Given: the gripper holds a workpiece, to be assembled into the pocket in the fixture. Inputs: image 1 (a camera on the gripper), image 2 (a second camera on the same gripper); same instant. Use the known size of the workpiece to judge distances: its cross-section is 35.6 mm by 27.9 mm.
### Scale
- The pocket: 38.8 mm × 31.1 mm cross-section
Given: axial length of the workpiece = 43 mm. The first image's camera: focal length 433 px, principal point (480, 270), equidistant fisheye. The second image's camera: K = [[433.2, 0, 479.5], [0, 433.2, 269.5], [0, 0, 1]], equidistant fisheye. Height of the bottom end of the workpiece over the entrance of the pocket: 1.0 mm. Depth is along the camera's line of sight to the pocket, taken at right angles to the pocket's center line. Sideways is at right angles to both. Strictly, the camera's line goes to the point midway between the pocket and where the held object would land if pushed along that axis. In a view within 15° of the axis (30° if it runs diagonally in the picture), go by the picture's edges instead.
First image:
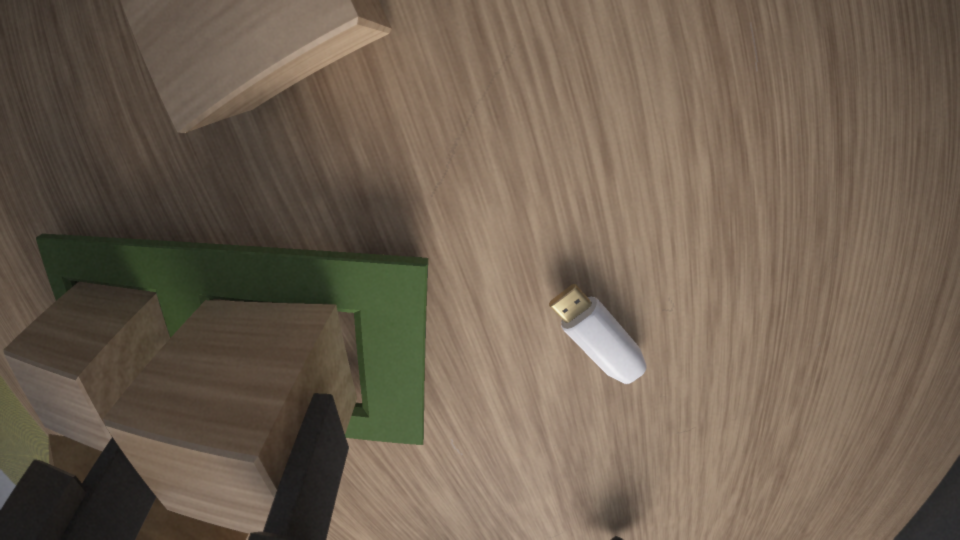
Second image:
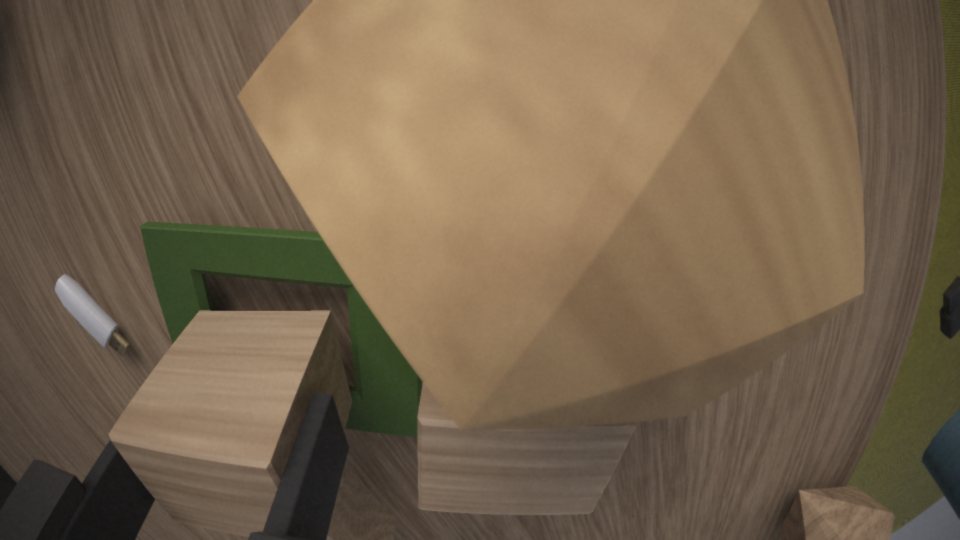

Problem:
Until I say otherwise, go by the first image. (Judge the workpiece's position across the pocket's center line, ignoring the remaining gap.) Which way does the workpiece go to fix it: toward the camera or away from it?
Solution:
Away from the camera, 4 mm.
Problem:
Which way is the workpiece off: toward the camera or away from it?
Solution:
Toward the camera, 4 mm.
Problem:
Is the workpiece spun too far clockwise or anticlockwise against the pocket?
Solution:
anticlockwise
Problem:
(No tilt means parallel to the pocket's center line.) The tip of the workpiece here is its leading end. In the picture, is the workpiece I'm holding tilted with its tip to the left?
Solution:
No
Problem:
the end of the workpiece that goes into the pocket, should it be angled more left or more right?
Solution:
left
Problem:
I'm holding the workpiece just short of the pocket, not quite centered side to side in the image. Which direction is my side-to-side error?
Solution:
Leftward.
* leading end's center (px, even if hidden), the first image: (281, 349)
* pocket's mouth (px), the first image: (284, 360)
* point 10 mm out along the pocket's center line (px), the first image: (270, 387)
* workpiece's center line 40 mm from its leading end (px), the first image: (208, 477)
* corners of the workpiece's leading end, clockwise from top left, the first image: (210, 301), (334, 305), (354, 393), (240, 382)
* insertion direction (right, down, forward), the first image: [-0.02, -0.47, 0.88]
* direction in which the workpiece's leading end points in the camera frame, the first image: [0.02, -0.46, 0.89]
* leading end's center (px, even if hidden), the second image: (276, 355)
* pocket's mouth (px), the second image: (275, 339)
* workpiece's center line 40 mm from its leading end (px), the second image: (215, 486)
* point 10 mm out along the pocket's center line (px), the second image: (260, 365)
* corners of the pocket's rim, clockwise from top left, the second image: (197, 277), (345, 292), (355, 395), (224, 374)
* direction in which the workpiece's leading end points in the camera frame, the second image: [-0.05, -0.47, 0.88]
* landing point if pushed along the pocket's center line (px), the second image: (277, 353)
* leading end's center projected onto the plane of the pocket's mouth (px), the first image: (282, 346)
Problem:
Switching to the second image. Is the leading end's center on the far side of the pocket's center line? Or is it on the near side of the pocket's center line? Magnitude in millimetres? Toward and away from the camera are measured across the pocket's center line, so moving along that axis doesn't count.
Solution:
far side, 4 mm
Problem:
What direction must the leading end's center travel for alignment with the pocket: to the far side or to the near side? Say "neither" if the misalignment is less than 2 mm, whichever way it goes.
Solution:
near side
